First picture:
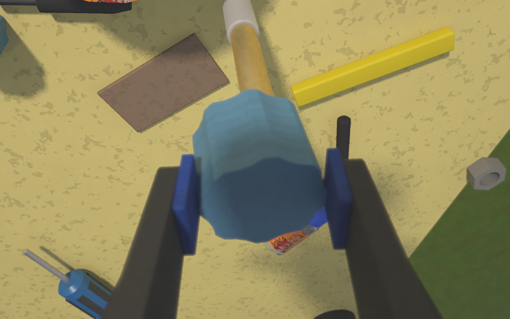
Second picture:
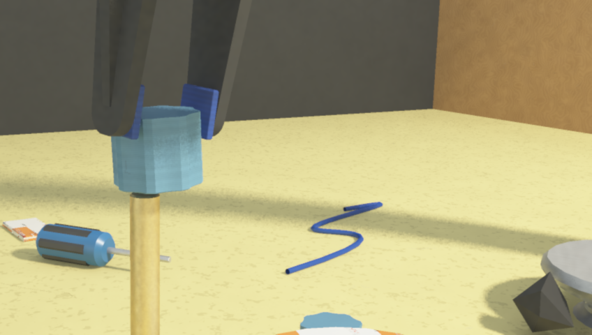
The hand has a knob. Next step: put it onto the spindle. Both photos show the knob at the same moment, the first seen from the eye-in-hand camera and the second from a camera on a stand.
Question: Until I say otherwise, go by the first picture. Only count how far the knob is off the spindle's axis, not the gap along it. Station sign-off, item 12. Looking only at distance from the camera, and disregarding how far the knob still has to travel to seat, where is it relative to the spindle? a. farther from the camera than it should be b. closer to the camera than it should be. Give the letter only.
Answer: b
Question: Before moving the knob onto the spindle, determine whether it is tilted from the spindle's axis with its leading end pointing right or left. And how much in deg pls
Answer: 3 deg left
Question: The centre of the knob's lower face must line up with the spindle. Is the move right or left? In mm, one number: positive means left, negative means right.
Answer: -4
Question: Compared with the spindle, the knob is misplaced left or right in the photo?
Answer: Left
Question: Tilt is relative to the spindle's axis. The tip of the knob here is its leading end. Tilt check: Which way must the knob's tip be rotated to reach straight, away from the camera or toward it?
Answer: The tip must be rotated 2° away from the camera.
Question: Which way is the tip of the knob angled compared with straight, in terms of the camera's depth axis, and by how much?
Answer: Toward the camera, 2°
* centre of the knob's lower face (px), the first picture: x=248, y=134
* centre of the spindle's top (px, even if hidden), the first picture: x=264, y=130
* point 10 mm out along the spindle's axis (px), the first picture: x=270, y=158
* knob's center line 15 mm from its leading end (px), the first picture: x=259, y=181
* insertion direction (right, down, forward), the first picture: [-0.12, -0.68, 0.72]
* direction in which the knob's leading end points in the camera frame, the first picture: [-0.18, -0.69, 0.70]
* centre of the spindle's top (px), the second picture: x=144, y=193
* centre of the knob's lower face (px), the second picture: x=158, y=183
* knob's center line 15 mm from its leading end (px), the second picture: x=156, y=133
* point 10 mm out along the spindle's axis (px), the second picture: x=144, y=159
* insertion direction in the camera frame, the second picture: [-0.03, 0.98, 0.19]
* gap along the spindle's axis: 3 mm
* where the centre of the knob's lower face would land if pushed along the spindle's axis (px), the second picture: x=158, y=192
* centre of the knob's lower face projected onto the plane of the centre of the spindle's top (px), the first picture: x=246, y=127
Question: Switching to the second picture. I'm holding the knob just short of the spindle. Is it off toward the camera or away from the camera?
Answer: It's off away from the camera.
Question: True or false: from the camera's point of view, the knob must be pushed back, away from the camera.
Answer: False
